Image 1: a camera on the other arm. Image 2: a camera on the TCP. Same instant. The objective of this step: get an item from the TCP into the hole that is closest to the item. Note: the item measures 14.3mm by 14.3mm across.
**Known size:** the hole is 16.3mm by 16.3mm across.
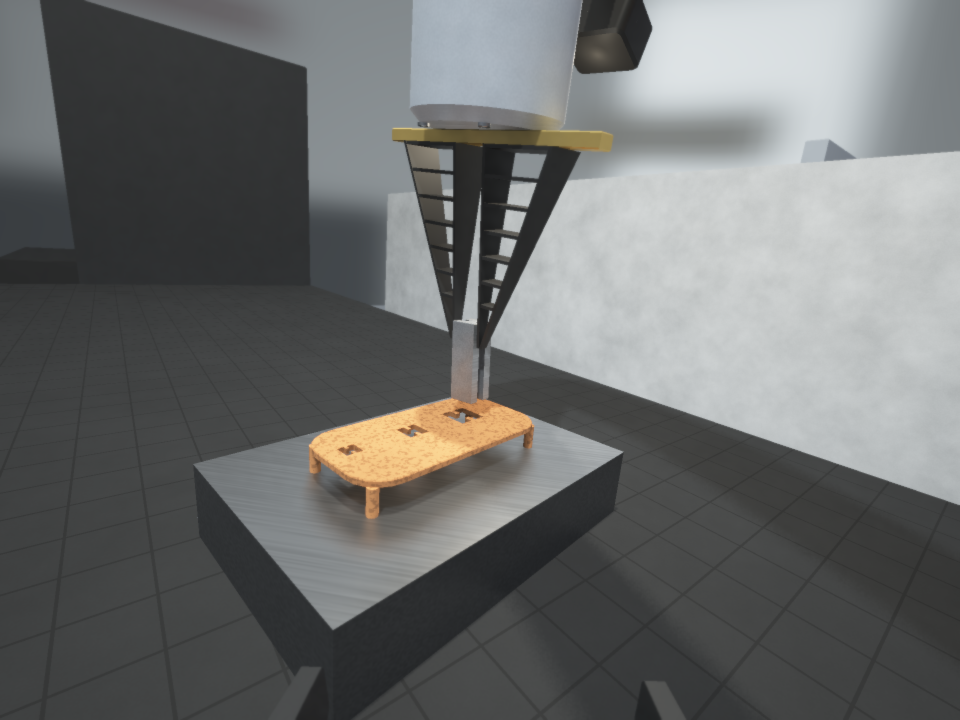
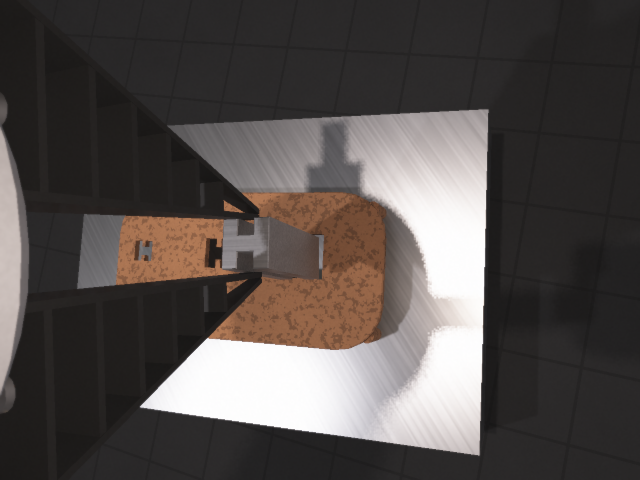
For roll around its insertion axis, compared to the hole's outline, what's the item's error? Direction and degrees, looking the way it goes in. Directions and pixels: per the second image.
Counterclockwise 3°
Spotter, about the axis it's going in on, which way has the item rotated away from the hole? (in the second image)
Counterclockwise
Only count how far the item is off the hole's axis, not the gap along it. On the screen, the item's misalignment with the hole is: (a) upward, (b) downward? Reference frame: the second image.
(b) downward
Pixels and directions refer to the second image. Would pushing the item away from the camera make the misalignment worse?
No
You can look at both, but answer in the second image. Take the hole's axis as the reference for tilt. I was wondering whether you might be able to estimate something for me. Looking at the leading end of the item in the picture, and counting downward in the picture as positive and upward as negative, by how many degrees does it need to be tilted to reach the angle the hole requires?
-2°
